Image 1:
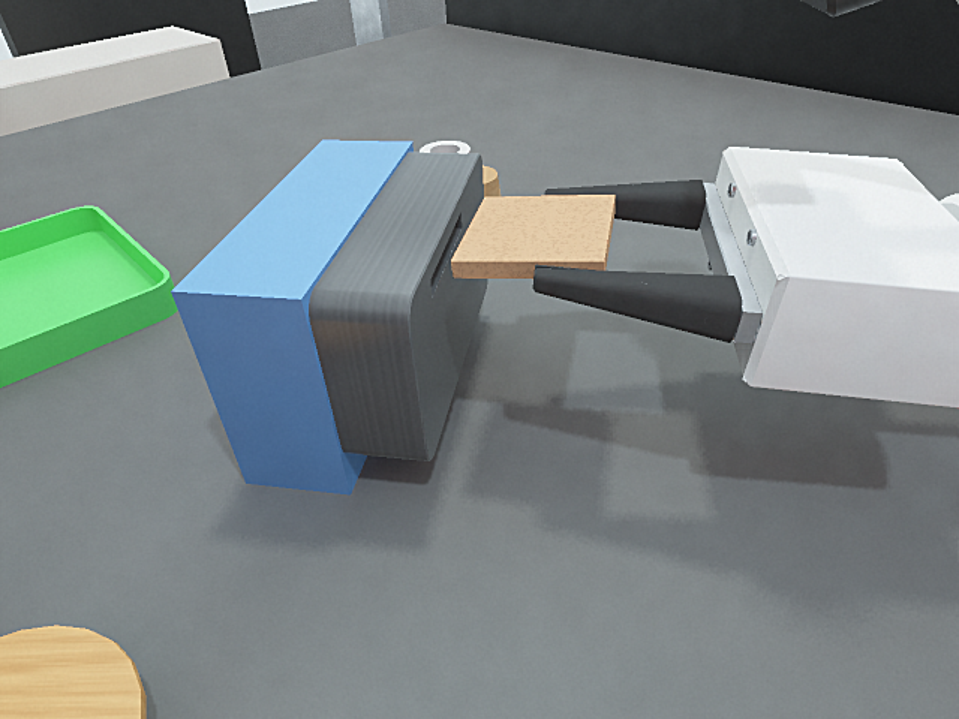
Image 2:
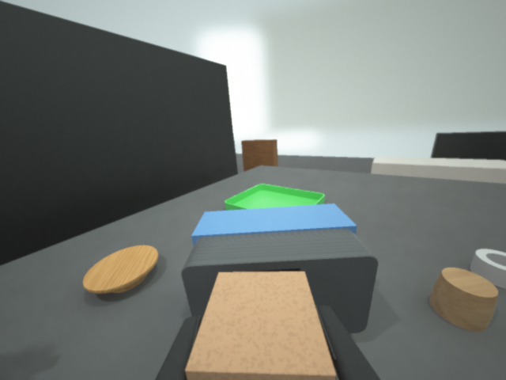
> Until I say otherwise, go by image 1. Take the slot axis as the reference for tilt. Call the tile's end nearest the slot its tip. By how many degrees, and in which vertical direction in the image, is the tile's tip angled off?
3° down
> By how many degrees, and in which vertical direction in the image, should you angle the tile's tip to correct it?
3° up
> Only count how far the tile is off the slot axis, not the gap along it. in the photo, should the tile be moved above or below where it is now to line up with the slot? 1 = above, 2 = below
2
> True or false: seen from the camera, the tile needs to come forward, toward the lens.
False
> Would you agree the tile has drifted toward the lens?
Yes
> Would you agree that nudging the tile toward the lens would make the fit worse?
Yes
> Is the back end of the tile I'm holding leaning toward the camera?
Yes.
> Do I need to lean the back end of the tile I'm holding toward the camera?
No.
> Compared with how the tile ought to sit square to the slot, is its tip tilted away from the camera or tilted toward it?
Away from the camera
